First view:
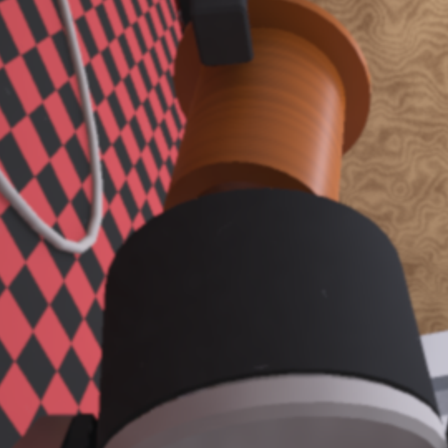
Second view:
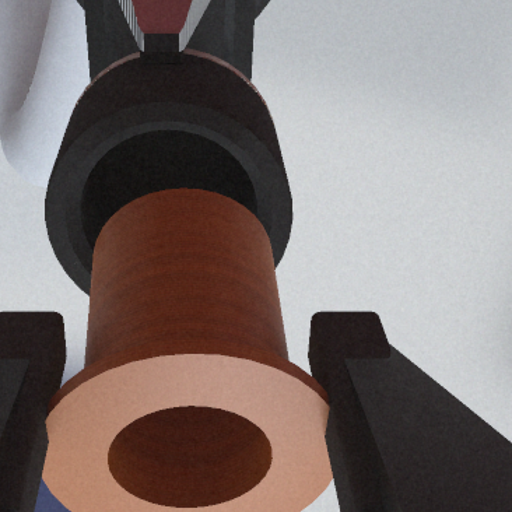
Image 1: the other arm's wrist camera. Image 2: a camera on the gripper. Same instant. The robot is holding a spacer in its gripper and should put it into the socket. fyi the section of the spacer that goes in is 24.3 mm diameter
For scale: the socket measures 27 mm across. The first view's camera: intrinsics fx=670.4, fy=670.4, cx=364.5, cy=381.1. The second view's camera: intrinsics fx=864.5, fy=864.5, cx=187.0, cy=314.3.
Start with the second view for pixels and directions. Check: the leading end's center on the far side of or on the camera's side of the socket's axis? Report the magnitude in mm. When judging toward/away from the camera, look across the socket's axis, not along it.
Camera's side, 1 mm
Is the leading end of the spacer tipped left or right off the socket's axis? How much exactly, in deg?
Left, 2 degrees
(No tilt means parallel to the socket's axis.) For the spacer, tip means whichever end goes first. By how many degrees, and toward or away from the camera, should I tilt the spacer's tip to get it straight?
11 degrees, away from the camera.
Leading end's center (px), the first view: (250, 231)
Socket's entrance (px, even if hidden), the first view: (260, 298)
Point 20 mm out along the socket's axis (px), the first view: (248, 190)
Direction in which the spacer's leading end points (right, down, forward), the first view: [-0.03, 0.84, -0.54]
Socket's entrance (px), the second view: (168, 220)
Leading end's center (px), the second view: (182, 262)
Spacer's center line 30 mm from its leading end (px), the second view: (189, 435)
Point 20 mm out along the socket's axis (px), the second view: (166, 287)
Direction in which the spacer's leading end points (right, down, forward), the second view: [-0.03, -0.68, 0.73]
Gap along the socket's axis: 14 mm
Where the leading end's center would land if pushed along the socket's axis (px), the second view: (183, 217)
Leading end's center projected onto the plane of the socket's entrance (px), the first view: (258, 309)
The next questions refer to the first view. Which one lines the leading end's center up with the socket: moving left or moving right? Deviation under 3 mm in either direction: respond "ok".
ok
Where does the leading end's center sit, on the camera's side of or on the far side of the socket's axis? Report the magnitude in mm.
Far side, 2 mm
